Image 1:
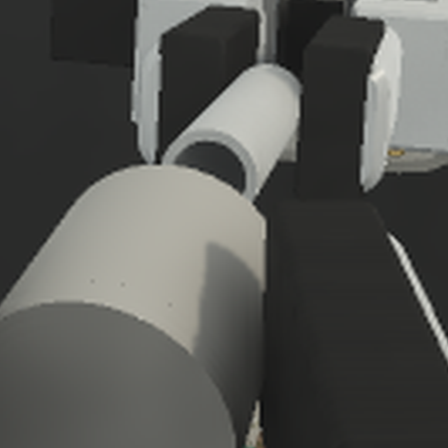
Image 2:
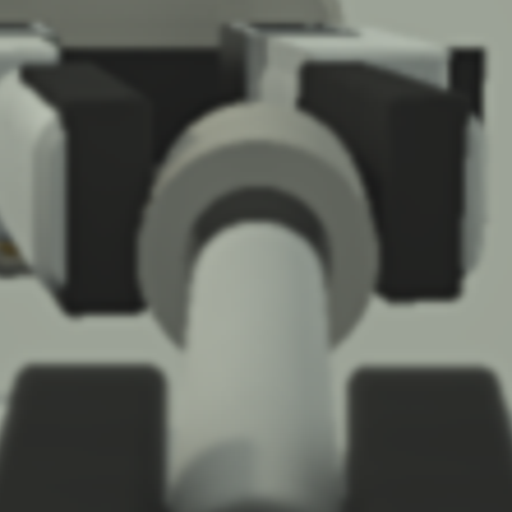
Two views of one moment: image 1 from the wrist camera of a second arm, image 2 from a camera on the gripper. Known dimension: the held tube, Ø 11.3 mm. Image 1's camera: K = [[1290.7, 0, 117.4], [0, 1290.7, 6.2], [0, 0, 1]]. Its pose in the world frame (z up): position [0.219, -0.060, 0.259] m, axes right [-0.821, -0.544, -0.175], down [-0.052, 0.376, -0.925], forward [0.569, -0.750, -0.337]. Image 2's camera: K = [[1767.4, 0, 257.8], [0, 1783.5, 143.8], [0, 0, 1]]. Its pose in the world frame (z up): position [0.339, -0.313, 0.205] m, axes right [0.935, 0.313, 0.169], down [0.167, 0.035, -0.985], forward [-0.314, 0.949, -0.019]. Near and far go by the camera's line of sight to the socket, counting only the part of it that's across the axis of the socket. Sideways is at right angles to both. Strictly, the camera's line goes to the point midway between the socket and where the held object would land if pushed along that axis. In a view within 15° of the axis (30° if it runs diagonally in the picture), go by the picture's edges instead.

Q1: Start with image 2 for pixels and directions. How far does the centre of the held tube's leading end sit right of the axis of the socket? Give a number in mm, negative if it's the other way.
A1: 0.1
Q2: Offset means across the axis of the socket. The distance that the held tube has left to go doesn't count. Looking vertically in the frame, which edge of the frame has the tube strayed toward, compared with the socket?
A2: The top edge
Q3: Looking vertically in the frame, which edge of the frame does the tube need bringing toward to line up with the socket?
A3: The bottom edge
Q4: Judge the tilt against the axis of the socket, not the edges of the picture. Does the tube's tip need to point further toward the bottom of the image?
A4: Yes
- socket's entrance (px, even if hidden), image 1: (168, 275)
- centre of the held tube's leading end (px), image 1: (208, 178)
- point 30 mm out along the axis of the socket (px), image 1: (223, 164)
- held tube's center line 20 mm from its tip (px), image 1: (236, 141)
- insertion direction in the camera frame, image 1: [-0.26, 0.25, -0.93]
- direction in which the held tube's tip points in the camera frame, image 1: [-0.25, 0.11, -0.96]
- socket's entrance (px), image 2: (257, 259)
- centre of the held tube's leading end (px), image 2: (258, 285)
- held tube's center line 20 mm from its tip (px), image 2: (257, 382)
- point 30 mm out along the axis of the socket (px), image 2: (257, 338)
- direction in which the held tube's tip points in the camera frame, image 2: [0.00, -0.29, 0.96]
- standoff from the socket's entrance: 20.2 mm
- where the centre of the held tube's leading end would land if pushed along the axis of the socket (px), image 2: (258, 238)
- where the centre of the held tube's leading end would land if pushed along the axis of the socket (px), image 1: (169, 255)
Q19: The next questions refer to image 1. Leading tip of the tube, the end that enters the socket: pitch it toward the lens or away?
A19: Away
